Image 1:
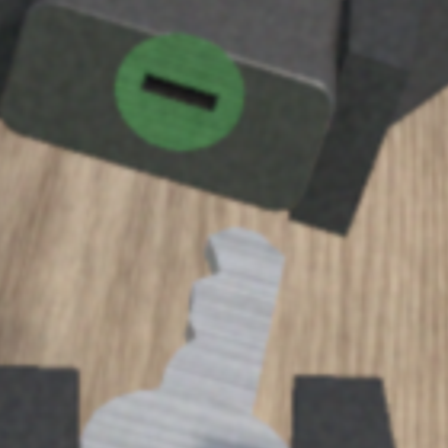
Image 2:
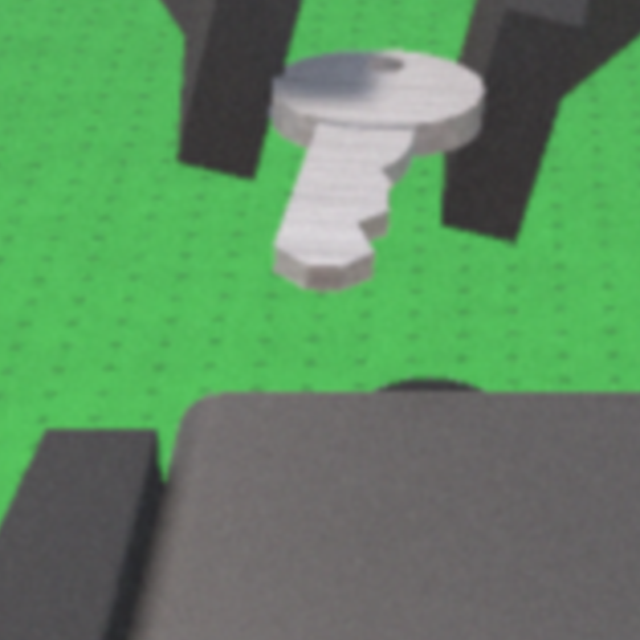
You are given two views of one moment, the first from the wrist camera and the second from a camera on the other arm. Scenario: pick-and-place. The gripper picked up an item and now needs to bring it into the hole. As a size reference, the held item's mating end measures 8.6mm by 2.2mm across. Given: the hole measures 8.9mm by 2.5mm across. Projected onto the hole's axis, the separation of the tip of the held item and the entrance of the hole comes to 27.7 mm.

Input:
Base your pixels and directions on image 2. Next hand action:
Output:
Tilt the item's back end 3 deg left and 3 deg closer to the camera, pivoting on its tip. Roll it 3 deg clockwise, as seen from its back end. Move the item 9.7 mm right and 1.5 mm closer to the camera. Then push it straight in.
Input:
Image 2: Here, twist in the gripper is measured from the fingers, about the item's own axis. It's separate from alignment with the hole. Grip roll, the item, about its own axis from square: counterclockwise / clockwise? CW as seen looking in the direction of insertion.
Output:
clockwise
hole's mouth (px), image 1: (179, 92)
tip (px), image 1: (244, 238)
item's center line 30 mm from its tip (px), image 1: (201, 416)
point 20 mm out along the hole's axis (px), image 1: (161, 174)
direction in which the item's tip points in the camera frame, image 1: [0.10, -0.49, 0.86]
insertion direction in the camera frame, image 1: [0.04, -0.45, 0.89]
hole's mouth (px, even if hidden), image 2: (431, 467)
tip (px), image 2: (323, 277)
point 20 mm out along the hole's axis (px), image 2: (443, 324)
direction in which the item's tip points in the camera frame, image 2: [-0.04, 0.36, -0.93]
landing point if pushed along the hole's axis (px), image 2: (290, 468)
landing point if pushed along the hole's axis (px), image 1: (261, 118)
